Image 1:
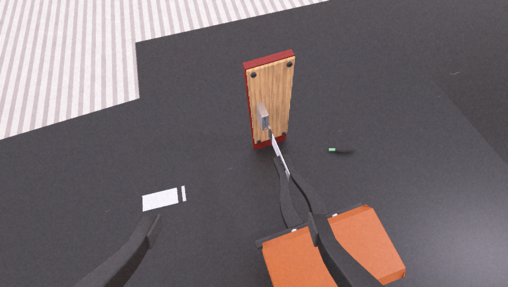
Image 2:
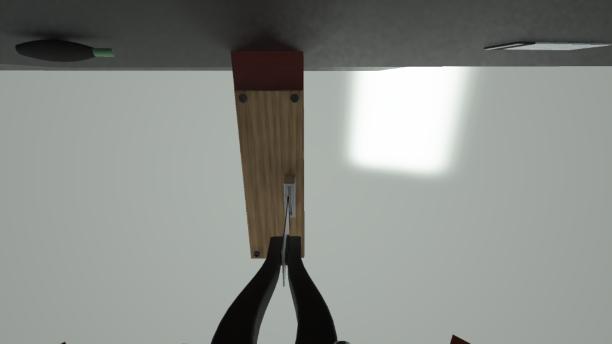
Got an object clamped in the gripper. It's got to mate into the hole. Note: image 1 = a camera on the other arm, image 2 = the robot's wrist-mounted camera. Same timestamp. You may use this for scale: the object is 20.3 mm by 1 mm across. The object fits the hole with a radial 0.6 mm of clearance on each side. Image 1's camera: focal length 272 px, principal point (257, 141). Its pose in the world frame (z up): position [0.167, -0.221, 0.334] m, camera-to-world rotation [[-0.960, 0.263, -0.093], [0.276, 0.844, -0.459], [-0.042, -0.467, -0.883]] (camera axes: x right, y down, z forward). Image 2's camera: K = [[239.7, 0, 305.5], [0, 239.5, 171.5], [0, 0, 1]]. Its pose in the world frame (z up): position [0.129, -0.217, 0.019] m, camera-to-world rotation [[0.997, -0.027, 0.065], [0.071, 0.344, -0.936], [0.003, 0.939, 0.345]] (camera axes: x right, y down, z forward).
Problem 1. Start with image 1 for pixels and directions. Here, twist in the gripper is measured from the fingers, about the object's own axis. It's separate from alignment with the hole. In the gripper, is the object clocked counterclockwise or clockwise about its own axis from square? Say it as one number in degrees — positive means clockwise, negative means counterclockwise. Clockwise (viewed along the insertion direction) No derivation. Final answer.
0
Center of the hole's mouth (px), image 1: (265, 123)
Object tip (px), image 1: (268, 130)
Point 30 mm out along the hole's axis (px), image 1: (275, 147)
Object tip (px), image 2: (289, 207)
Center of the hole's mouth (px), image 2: (289, 201)
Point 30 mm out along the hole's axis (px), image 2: (287, 225)
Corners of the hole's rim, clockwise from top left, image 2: (287, 186), (291, 186), (291, 214), (288, 214)
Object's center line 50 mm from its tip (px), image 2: (283, 262)
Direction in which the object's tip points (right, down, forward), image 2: [-0.02, -0.35, 0.94]
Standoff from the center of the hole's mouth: 9.5 mm
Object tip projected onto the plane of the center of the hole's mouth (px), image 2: (289, 200)
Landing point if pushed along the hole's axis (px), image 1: (265, 123)
